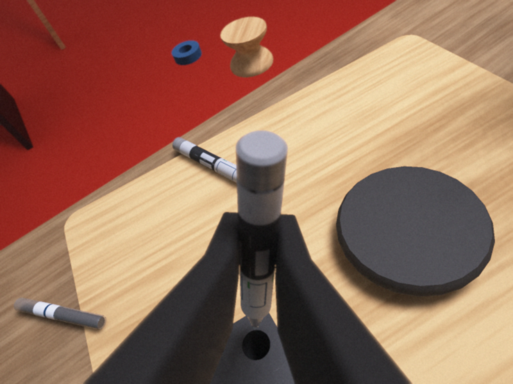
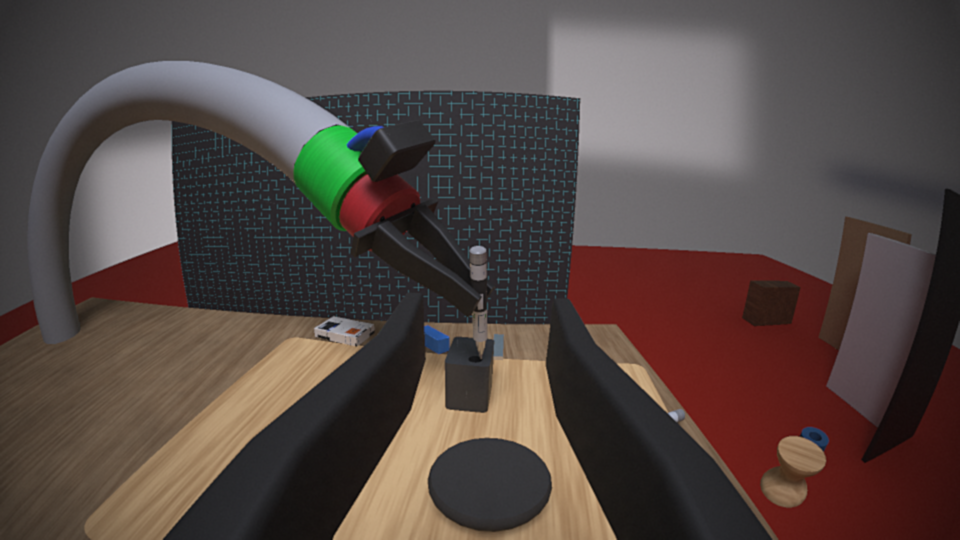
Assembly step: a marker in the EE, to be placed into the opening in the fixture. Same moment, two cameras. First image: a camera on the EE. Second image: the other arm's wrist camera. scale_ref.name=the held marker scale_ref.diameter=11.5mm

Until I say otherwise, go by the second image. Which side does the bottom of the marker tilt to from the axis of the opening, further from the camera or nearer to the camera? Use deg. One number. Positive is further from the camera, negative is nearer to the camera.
13.8
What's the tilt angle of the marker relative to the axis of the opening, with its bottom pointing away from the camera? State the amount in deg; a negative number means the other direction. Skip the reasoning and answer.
13.8
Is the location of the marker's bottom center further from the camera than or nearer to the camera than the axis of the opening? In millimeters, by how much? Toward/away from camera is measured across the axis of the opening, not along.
3.2 mm nearer
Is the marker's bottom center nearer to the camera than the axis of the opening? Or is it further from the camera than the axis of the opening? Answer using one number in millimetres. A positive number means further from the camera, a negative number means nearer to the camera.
-3.2
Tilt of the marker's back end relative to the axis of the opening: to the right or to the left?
left
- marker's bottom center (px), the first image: (255, 328)
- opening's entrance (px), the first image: (256, 344)
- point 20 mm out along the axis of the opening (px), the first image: (244, 330)
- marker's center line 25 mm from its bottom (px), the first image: (256, 301)
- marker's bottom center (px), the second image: (481, 358)
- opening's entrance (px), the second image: (475, 359)
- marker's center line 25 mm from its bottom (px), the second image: (480, 335)
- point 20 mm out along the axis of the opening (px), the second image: (476, 338)
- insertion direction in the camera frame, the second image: [-0.03, 0.96, 0.27]
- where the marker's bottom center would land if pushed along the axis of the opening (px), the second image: (480, 361)
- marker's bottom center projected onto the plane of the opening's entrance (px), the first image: (256, 330)
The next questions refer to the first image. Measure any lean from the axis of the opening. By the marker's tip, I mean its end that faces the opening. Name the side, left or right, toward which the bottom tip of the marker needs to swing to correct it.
right
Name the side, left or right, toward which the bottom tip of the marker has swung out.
left
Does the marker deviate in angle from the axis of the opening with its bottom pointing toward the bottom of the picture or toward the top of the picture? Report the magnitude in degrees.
5.1° down
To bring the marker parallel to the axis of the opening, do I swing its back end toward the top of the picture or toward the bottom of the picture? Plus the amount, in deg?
5.1° down
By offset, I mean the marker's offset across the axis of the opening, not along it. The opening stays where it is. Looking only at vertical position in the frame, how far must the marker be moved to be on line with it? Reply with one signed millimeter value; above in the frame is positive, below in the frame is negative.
-5.7 mm
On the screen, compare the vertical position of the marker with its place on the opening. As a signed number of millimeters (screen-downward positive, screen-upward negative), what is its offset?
-5.7 mm
